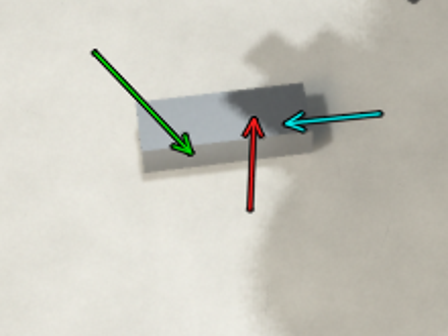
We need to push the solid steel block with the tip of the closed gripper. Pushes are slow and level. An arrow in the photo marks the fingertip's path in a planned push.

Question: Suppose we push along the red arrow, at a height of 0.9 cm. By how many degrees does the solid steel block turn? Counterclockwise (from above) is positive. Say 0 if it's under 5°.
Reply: 31

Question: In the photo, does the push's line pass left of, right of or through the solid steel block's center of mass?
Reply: Right of it

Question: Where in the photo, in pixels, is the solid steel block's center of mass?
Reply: (223, 127)
